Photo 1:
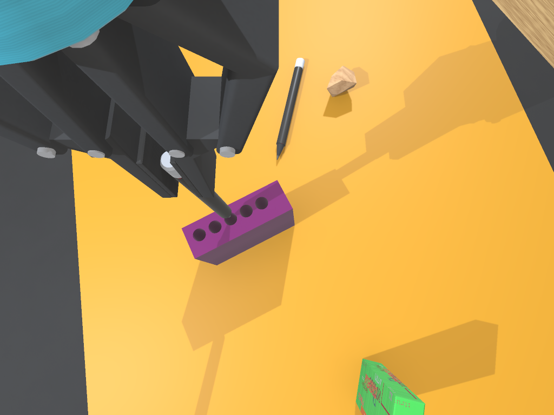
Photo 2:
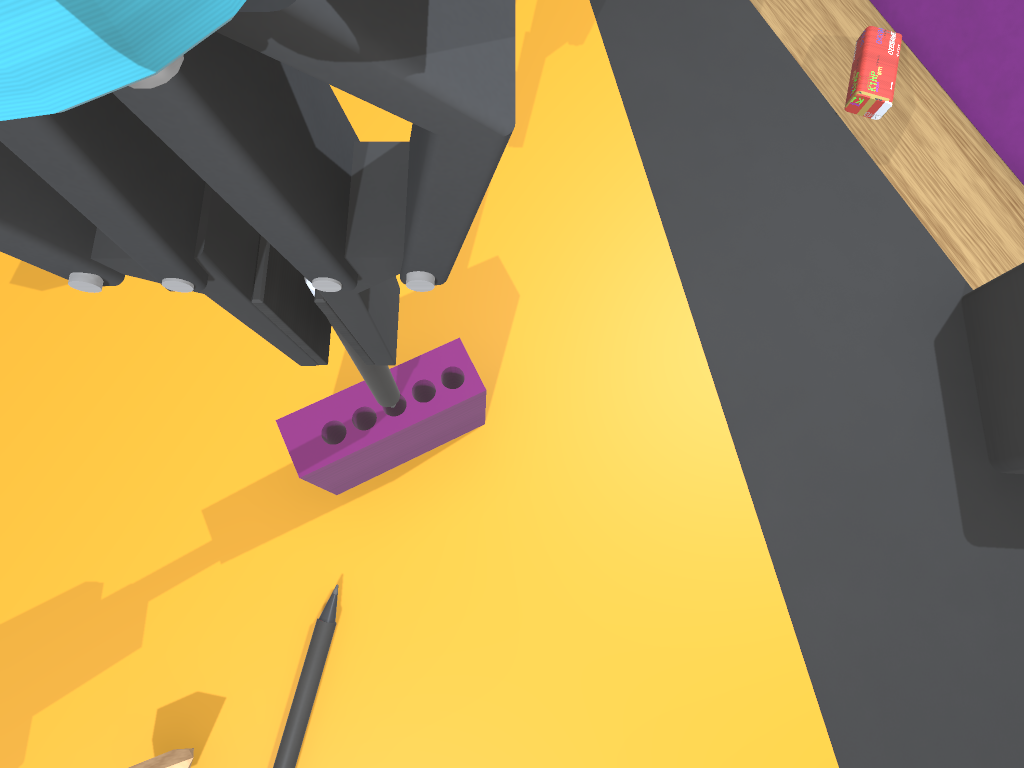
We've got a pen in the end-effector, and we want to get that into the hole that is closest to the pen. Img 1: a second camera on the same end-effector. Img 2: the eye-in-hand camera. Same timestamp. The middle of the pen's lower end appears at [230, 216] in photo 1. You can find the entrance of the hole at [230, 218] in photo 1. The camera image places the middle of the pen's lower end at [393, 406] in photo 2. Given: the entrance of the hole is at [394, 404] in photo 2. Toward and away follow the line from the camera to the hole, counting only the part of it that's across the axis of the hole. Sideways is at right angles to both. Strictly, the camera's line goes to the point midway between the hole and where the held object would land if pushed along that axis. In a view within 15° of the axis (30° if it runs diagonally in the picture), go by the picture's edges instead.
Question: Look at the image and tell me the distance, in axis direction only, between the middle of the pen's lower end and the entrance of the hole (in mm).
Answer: 1.7

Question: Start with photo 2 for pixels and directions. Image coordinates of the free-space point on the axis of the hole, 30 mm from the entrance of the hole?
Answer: [382, 383]

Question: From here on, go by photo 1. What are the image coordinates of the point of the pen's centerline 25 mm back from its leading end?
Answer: [221, 208]

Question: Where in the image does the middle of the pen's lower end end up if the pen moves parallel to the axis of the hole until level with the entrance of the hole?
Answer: [230, 217]

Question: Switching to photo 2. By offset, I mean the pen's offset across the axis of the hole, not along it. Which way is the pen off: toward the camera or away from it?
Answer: Toward the camera, 1.1 mm.

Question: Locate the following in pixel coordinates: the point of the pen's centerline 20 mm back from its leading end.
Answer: [386, 392]

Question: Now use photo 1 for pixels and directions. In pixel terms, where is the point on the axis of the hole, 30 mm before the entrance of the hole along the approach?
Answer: [220, 208]

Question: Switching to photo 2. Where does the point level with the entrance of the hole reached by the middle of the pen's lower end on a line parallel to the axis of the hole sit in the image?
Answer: [394, 407]

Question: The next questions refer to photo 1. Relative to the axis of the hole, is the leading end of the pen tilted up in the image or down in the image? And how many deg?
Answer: 1 degree up

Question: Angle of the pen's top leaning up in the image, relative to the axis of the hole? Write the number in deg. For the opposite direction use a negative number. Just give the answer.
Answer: -1
